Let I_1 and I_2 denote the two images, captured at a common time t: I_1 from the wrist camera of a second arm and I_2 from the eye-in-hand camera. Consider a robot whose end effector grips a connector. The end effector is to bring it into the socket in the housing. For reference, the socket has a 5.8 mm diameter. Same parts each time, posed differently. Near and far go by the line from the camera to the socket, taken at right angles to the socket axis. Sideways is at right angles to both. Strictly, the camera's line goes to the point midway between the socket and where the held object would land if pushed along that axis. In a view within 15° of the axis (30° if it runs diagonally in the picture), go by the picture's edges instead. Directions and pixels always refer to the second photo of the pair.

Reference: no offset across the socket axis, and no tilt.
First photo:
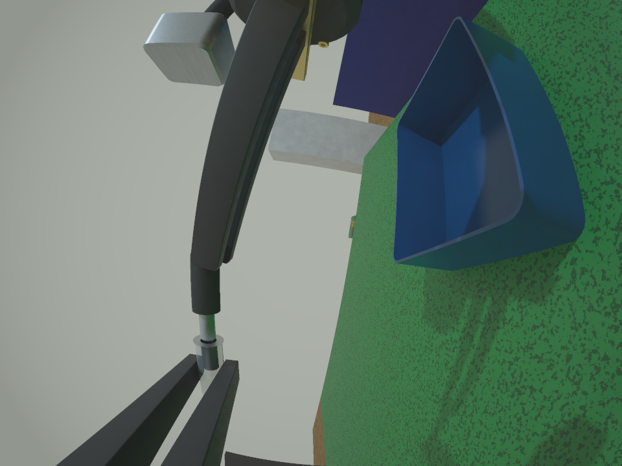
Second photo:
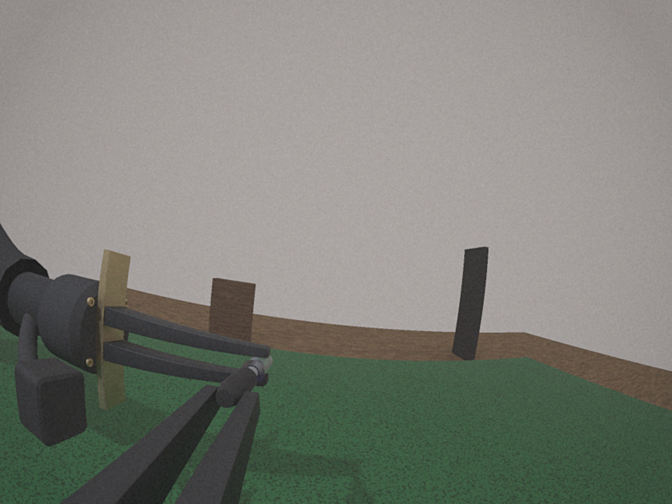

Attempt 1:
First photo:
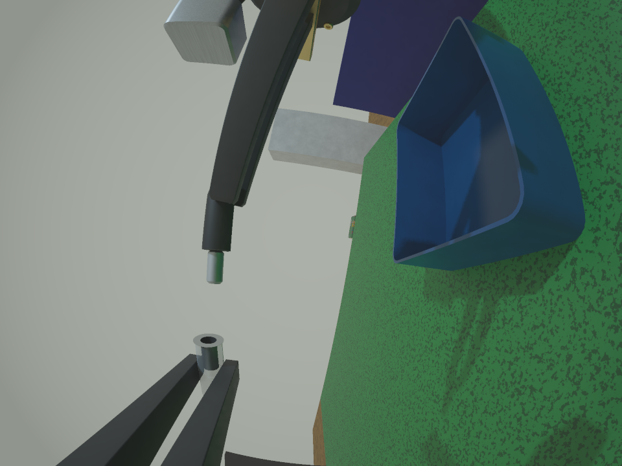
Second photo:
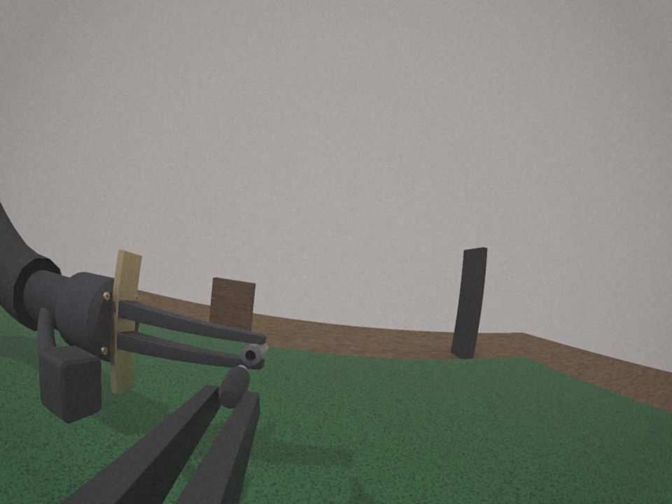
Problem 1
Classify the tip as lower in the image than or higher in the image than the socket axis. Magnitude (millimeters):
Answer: 2.8 mm lower
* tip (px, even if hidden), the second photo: (241, 370)
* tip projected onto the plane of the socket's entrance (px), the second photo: (252, 361)
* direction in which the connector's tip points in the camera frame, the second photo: [-0.22, 0.16, 0.96]

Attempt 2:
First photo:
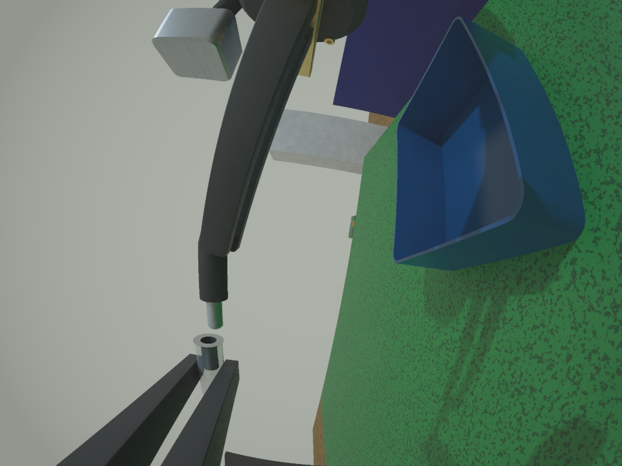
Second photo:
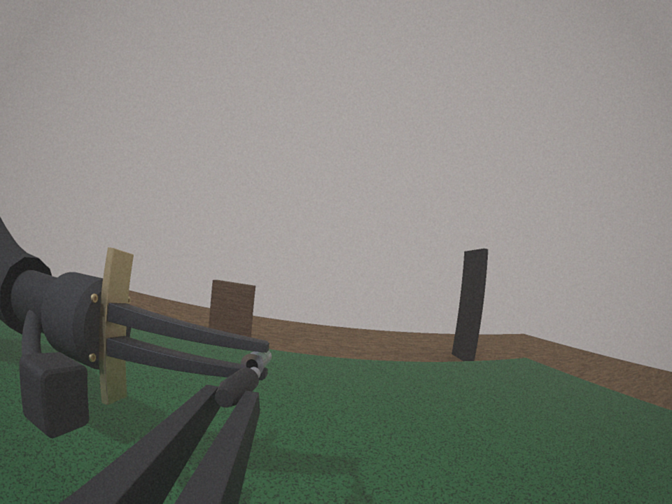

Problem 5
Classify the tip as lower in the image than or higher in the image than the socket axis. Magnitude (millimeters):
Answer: 2.3 mm lower
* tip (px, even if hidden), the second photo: (255, 372)
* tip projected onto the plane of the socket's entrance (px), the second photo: (257, 370)
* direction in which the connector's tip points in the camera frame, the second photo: [-0.01, 0.19, 0.98]

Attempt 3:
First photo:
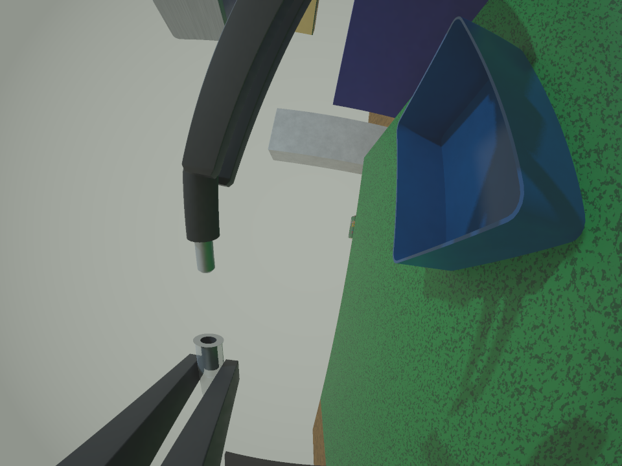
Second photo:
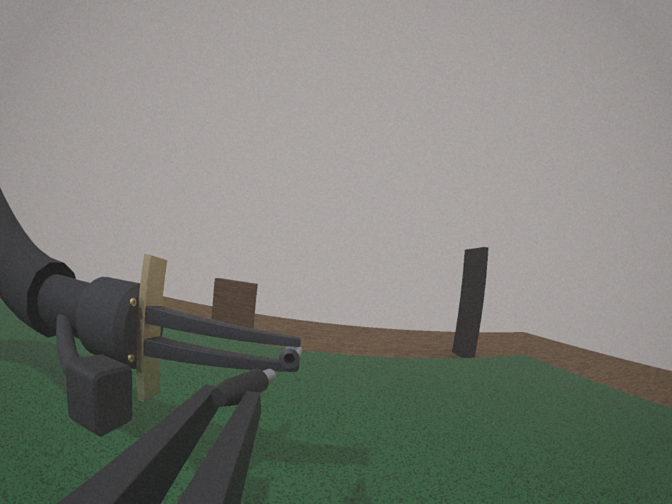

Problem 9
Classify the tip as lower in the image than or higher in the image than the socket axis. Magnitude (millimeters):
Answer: 2.0 mm lower
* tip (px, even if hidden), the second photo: (271, 374)
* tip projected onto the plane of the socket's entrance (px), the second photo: (280, 361)
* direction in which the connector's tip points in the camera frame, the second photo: [0.26, 0.18, 0.95]

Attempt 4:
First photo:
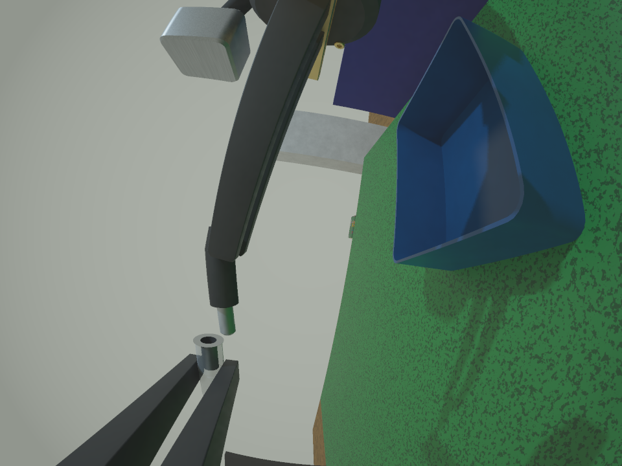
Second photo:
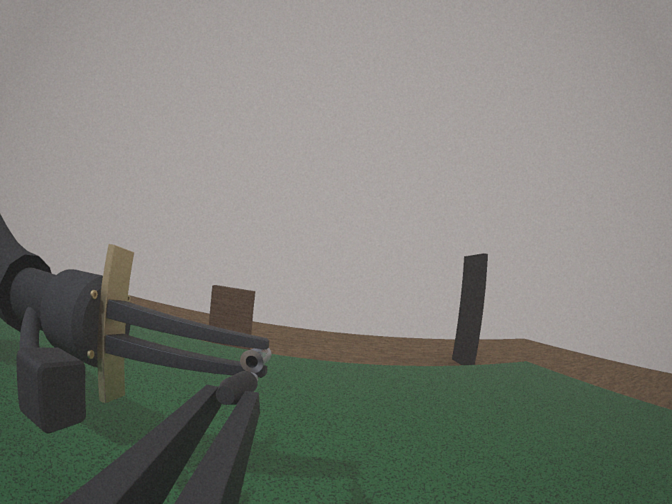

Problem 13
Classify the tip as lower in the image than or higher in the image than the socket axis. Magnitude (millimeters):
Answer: 7.1 mm lower
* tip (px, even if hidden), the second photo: (252, 378)
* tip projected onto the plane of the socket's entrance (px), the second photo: (254, 376)
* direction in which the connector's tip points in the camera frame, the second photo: [-0.05, 0.29, 0.96]

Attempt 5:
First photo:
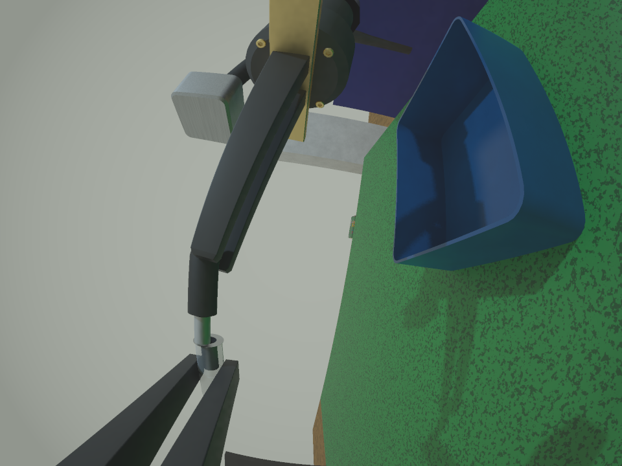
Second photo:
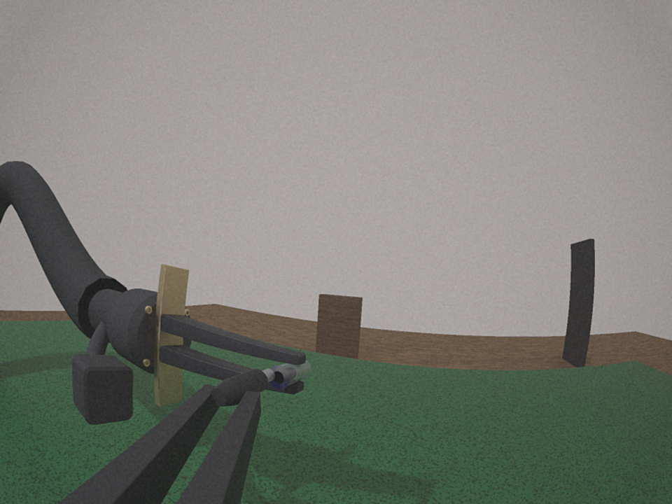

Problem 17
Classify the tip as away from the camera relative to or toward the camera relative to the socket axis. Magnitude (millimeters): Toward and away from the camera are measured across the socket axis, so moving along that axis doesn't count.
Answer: 3.2 mm away
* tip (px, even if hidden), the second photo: (270, 374)
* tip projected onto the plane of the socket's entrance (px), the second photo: (270, 374)
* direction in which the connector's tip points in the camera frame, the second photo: [0.25, 0.18, 0.95]
